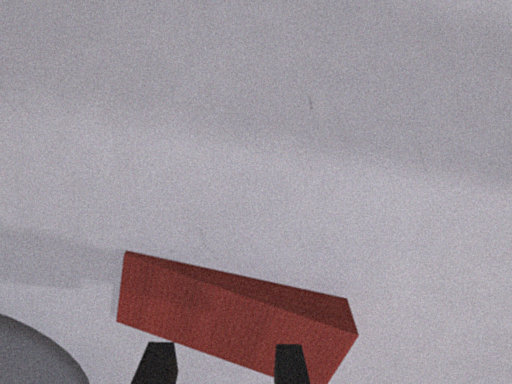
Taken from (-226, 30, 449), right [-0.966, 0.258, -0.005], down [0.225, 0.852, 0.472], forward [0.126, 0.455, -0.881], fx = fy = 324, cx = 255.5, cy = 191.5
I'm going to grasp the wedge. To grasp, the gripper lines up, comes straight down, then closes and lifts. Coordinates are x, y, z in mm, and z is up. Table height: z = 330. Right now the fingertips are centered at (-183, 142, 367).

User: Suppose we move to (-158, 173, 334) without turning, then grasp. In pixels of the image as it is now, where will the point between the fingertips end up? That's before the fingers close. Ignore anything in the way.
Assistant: (203, 344)

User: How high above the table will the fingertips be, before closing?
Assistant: 4 mm

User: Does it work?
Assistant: No
